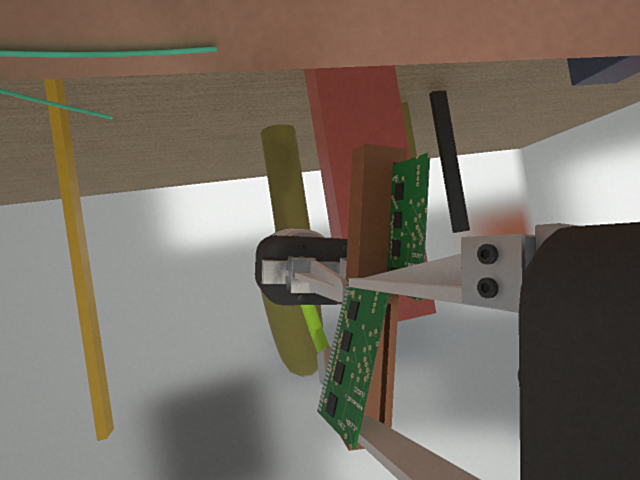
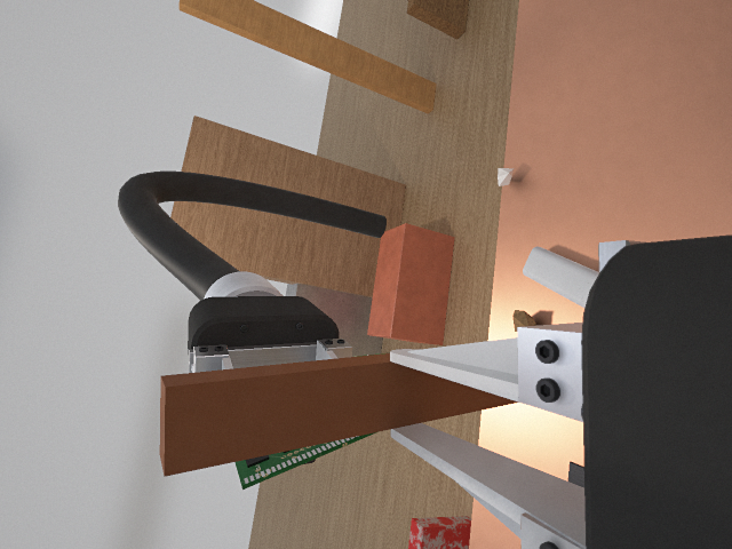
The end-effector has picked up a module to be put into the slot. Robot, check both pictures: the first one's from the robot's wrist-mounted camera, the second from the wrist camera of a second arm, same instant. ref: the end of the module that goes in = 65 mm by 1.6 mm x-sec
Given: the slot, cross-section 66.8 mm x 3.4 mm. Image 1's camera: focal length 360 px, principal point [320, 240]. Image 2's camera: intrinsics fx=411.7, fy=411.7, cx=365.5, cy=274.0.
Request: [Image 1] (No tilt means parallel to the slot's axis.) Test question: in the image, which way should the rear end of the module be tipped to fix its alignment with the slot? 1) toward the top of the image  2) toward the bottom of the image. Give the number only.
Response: 2
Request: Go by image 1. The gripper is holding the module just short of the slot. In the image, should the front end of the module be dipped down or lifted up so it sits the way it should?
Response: up
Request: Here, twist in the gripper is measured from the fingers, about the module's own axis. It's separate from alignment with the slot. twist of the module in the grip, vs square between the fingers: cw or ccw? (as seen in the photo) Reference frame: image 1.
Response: cw
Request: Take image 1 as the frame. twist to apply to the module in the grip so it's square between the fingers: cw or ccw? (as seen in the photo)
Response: ccw
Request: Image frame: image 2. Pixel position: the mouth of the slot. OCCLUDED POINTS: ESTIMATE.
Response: [293, 379]
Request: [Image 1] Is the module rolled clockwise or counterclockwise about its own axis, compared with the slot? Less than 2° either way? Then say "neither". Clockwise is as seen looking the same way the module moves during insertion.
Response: clockwise
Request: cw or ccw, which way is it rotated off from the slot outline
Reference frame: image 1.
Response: cw
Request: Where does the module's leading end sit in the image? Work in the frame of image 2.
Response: [327, 452]
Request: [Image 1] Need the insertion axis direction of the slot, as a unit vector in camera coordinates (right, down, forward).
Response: [-0.28, -0.04, 0.96]
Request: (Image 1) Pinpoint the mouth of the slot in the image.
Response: [384, 366]
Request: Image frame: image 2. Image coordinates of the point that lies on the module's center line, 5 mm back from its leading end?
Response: [323, 446]
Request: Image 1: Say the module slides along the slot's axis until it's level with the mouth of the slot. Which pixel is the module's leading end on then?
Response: [330, 339]
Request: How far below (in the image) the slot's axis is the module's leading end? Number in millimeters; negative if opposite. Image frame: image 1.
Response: -17.3
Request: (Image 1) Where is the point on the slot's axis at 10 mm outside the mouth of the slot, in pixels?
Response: [393, 374]
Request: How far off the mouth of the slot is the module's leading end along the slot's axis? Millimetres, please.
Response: 5.4 mm
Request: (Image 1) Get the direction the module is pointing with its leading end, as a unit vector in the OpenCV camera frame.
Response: [-0.38, 0.04, 0.92]
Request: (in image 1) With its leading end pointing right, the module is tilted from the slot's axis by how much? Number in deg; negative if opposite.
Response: -6
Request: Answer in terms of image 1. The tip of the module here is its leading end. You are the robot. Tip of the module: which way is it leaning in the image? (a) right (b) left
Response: b
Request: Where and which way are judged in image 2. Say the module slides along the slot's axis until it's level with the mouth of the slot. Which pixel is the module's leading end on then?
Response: [333, 456]
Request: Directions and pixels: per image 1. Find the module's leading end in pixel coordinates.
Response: [334, 342]
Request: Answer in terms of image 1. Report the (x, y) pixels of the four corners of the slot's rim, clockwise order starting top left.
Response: [385, 303], [391, 303], [384, 429], [378, 429]
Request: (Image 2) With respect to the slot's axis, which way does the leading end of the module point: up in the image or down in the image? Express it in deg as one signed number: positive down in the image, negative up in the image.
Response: 6
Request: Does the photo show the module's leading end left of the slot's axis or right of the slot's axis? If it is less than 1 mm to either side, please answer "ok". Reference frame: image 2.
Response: right
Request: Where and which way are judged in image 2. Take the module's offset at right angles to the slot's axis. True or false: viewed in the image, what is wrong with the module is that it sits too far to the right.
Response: True
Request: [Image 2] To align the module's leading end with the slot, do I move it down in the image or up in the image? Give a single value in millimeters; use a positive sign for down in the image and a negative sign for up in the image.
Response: -30.4
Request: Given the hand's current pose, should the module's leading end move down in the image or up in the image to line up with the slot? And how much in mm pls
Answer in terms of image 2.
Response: up, 30.4 mm
